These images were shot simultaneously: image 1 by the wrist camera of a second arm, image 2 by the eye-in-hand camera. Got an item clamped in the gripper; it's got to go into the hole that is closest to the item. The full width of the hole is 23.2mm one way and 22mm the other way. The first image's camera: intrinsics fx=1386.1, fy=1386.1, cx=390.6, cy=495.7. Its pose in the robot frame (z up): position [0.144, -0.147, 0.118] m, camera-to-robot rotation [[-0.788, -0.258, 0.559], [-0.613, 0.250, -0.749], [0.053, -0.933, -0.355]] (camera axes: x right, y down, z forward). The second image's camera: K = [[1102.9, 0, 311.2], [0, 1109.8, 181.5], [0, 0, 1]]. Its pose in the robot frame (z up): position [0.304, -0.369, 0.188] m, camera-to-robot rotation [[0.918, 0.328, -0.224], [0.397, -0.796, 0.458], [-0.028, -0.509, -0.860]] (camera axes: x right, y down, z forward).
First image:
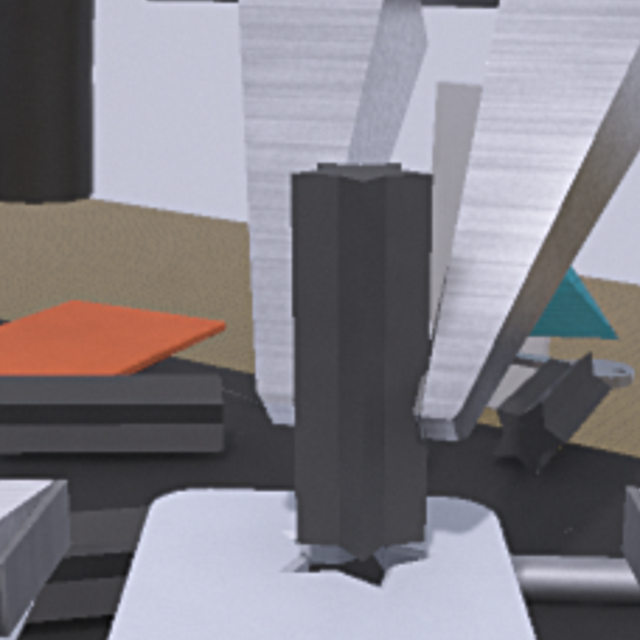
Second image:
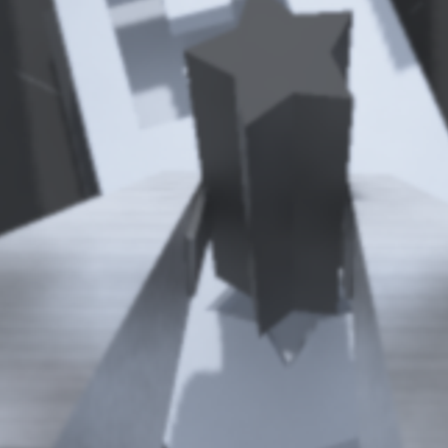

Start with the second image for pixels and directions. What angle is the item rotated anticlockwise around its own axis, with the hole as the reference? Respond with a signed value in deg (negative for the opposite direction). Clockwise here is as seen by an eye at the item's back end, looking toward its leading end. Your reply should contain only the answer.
-18
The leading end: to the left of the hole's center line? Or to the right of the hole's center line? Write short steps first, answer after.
Leading end at [282, 278], hole at [290, 285]
Gap along the axis ≈ 3.1 mm
Pushed straight in, it lands at [283, 287]
Its miss has a component of 6.7 px to the left
Scale that way ≈ 6.4 px/mm
Offset = 6.7 / 6.4 = 1.0 mm
Final answer: left
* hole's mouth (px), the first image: [352, 552]
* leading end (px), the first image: [360, 534]
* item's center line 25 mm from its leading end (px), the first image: [360, 380]
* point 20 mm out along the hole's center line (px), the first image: [358, 431]
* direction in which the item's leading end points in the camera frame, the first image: [-0.01, 0.93, 0.36]
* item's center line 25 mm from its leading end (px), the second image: [280, 194]
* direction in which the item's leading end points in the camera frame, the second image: [-0.01, 0.52, 0.85]
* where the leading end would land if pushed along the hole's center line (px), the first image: [359, 553]
